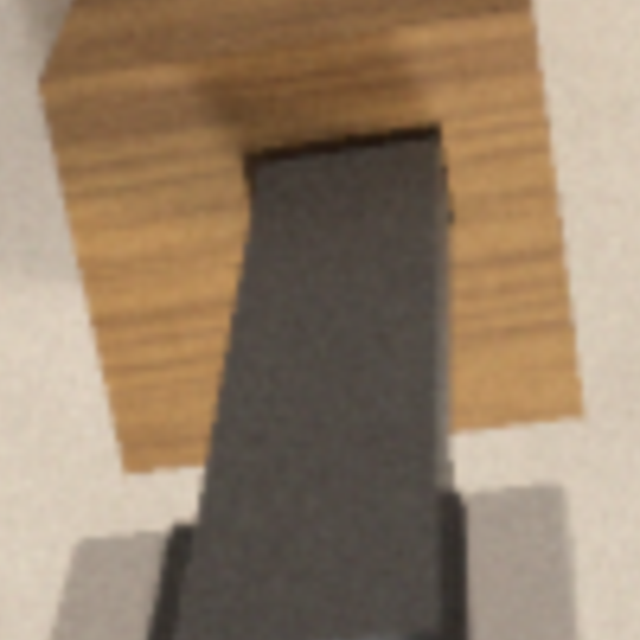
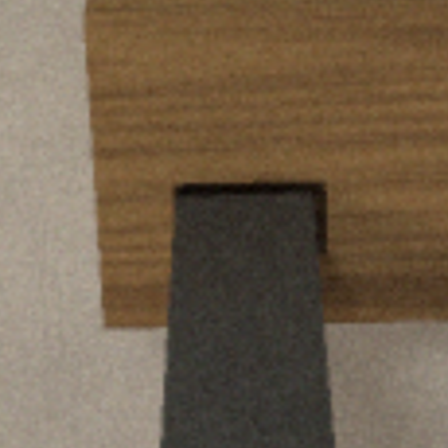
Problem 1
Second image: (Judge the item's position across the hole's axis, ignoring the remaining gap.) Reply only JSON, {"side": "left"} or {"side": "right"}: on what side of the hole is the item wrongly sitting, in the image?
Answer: {"side": "left"}
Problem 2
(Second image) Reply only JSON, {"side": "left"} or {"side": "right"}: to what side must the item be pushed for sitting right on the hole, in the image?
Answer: {"side": "right"}
